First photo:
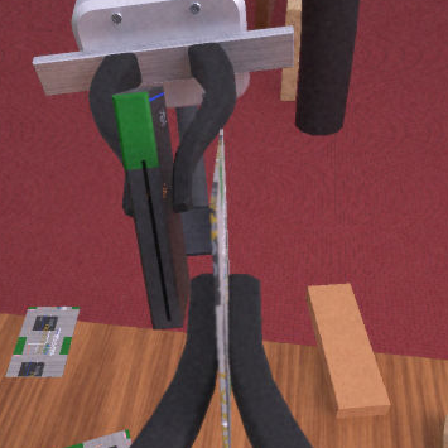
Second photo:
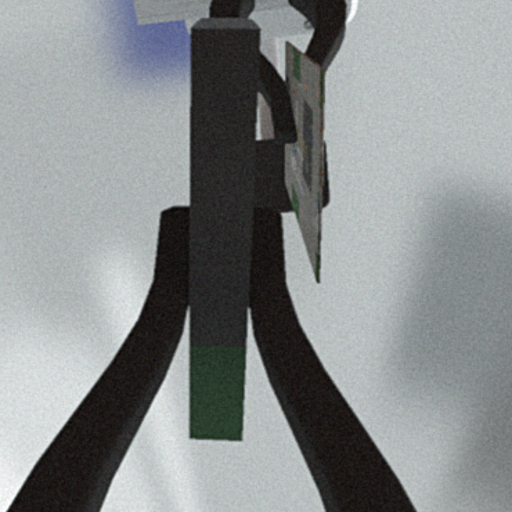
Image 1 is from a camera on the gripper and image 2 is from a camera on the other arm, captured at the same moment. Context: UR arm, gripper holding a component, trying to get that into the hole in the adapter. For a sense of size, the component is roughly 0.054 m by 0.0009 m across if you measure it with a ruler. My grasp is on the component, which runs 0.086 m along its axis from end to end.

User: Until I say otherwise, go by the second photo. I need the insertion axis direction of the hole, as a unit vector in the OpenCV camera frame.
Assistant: [-0.05, 0.35, -0.94]

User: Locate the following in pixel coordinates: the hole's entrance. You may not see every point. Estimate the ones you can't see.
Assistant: x=226, y=157

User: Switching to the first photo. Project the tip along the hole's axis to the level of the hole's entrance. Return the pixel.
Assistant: x=225, y=216

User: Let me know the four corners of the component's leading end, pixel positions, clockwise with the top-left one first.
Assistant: x=220, y=134, x=223, y=134, x=230, y=296, x=227, y=297

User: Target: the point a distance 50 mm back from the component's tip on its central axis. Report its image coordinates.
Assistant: x=224, y=285

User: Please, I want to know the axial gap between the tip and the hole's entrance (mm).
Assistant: 4.6 mm

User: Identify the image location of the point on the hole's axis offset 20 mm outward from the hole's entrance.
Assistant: x=148, y=268

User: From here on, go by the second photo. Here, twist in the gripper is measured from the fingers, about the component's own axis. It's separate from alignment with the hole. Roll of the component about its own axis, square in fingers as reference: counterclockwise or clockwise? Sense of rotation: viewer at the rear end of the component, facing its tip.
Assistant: counterclockwise

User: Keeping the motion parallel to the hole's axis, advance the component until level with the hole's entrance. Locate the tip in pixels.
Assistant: x=324, y=190

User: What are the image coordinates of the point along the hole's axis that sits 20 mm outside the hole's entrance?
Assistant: x=226, y=137

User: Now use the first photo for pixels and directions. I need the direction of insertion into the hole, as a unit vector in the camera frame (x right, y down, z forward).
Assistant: [0.02, -0.39, 0.92]

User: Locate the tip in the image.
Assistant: x=225, y=220

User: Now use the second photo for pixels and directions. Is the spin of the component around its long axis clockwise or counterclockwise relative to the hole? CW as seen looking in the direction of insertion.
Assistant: clockwise

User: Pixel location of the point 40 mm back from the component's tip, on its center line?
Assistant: x=300, y=143

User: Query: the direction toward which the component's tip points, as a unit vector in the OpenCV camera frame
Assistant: [-0.05, 0.35, -0.94]

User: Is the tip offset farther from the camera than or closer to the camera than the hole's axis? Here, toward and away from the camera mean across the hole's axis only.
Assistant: farther

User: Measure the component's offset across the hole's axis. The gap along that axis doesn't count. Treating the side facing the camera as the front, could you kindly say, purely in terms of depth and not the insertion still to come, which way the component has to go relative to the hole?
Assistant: Toward the front

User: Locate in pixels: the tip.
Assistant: x=321, y=184

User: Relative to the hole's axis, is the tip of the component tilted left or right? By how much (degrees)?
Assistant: 0 degrees

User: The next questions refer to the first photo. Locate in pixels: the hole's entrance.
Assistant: x=157, y=245
